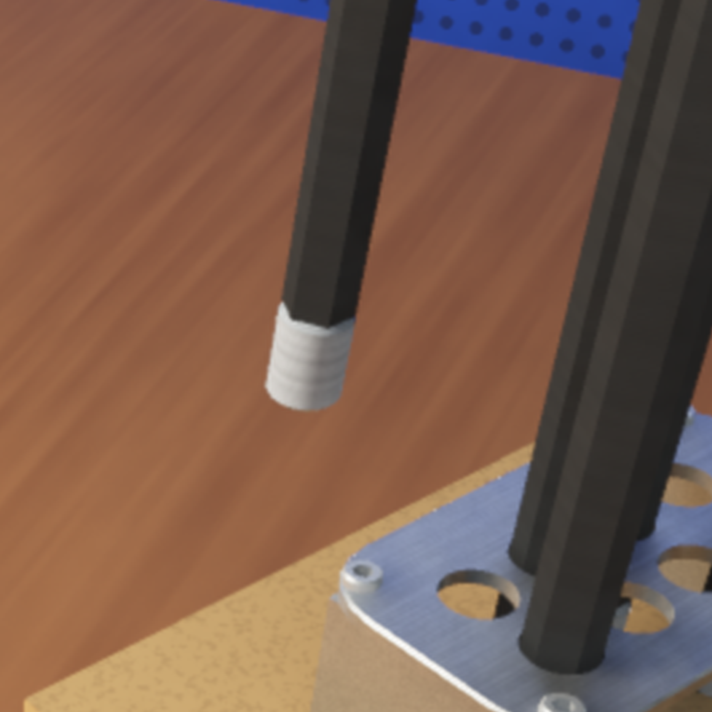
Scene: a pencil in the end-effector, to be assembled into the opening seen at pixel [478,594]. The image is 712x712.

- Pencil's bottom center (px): (302, 394)
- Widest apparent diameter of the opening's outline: 84 px
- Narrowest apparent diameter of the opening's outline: 49 px
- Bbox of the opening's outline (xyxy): [436, 569, 520, 619]
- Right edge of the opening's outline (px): (520, 600)
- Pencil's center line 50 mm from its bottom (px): (363, 58)
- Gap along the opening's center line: 12.0 mm
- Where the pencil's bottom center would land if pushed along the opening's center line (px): (292, 464)

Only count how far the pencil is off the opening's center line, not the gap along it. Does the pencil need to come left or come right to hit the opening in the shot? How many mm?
Right, 27.7 mm

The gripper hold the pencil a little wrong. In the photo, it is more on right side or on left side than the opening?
Left side

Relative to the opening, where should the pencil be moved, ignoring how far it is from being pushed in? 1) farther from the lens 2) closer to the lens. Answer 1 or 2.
2

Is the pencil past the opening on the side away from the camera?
Yes

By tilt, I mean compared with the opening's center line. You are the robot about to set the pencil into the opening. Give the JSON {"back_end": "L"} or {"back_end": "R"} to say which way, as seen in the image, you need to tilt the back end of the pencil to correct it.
{"back_end": "L"}

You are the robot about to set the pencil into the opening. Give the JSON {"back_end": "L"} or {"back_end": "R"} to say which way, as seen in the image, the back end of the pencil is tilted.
{"back_end": "R"}

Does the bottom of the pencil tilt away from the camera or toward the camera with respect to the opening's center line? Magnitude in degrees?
Away, 2 degrees
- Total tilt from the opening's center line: 3 degrees
